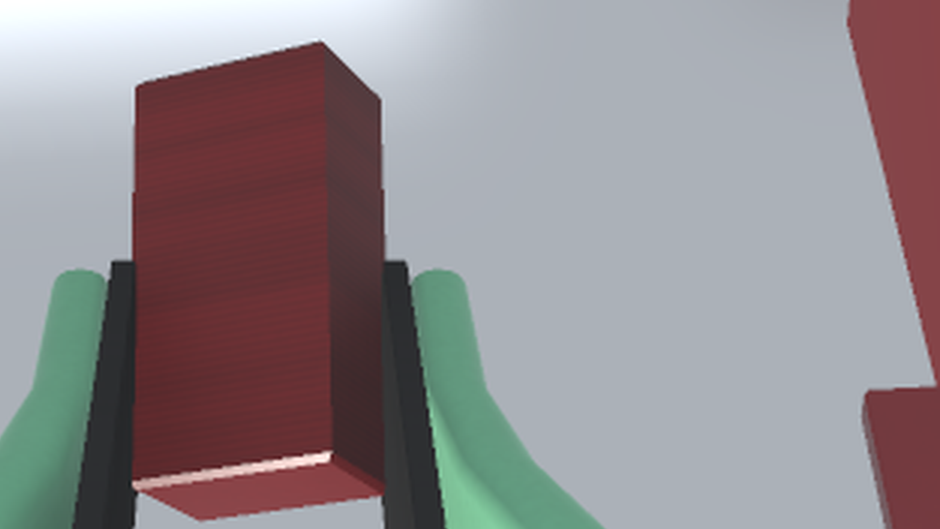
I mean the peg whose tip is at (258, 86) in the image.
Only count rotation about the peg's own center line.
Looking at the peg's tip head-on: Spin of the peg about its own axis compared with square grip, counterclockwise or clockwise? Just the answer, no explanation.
Clockwise
